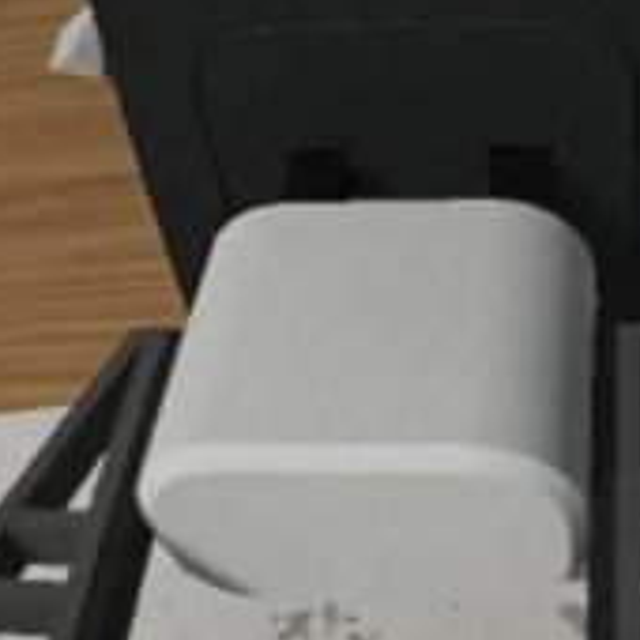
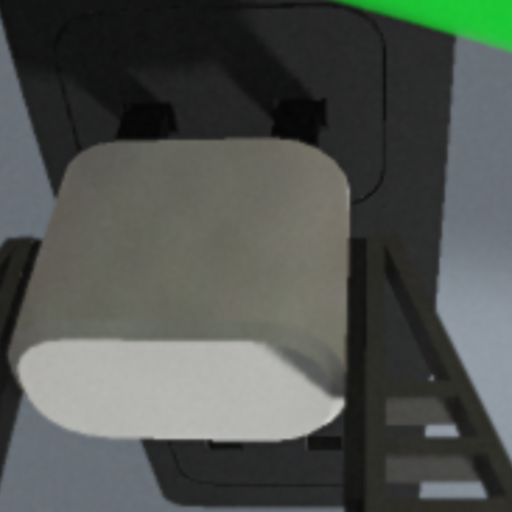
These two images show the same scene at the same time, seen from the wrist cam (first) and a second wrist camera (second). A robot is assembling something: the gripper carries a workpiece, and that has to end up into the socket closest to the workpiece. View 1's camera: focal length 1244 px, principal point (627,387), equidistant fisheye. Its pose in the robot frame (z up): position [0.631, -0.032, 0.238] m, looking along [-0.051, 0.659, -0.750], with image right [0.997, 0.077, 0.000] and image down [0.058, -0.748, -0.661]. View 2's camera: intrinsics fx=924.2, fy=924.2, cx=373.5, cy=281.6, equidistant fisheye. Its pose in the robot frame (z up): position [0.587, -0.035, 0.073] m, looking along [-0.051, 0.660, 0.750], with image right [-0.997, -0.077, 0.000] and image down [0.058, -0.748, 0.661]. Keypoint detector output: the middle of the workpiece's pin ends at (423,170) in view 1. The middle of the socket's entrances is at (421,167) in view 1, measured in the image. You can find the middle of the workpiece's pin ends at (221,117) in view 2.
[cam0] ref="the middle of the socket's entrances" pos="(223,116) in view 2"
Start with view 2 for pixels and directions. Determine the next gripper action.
It's lined up and straight, so push it straight in.

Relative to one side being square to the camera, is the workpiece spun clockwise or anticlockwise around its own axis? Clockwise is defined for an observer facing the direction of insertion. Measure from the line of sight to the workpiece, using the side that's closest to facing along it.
Anticlockwise

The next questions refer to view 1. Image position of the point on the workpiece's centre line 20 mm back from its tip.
(398,300)

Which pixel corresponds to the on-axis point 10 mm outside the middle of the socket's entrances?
(408,229)

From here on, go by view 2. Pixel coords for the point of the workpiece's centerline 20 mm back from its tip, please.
(203,214)

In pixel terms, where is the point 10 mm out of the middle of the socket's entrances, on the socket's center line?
(215,161)

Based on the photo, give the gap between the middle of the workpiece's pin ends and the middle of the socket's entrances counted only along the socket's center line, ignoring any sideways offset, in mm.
0.3

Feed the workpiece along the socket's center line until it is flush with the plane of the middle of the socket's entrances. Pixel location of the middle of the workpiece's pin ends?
(221,115)

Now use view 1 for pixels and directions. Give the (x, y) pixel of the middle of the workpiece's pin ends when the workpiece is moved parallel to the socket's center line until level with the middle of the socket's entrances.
(423,168)
